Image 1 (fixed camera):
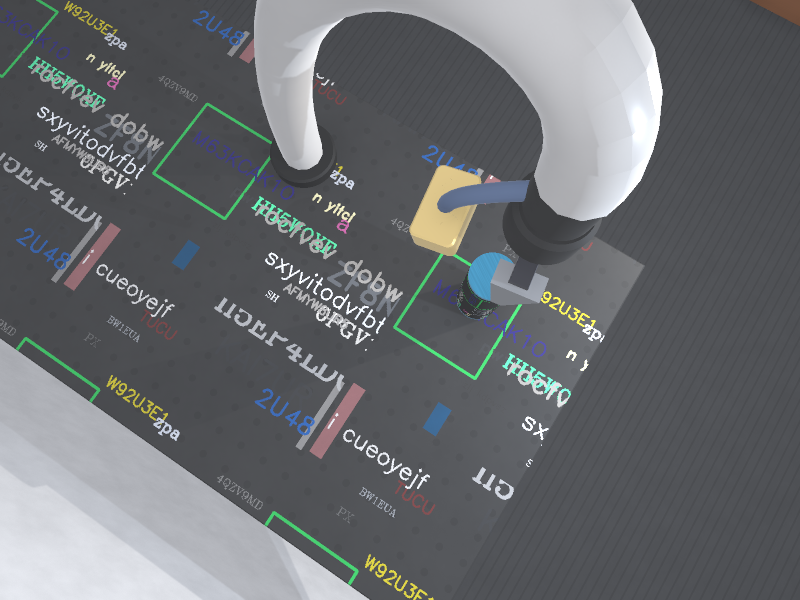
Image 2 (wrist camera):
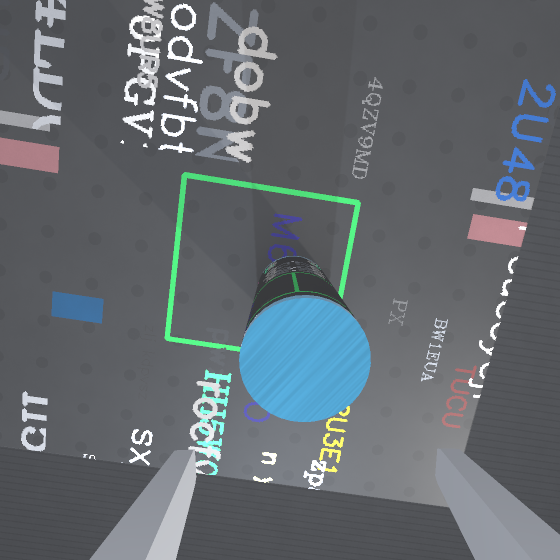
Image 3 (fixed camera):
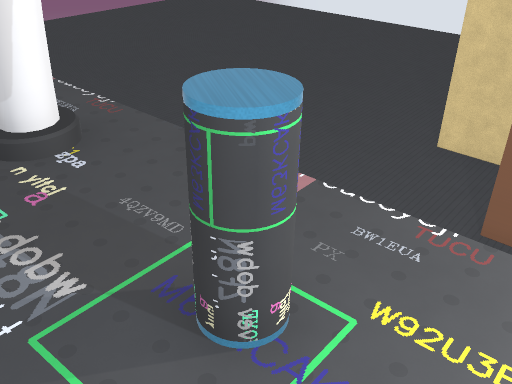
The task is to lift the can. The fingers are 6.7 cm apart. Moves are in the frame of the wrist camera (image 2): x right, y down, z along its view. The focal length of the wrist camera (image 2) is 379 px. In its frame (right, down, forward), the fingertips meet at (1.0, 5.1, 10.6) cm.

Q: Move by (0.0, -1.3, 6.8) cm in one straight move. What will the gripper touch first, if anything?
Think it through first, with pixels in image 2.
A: Path of the gripper's tip: (316, 462) to (301, 363)
Height above the table: 18.3 cm to 11.4 cm
Nothing is in the way.
Answer: Nothing

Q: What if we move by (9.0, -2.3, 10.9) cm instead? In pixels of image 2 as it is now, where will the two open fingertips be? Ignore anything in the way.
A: (398, 330) and (516, 329)

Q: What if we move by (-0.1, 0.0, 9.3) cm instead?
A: (234, 377) and (362, 376)

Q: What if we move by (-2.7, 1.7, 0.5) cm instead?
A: (107, 514) and (336, 512)

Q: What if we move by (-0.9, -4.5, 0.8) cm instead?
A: (172, 301) and (396, 300)

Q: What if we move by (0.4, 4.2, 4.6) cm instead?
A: (231, 512) and (398, 511)

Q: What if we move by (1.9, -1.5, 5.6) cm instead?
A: (269, 365) and (426, 364)

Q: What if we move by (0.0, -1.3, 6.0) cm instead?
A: (226, 366) and (379, 365)
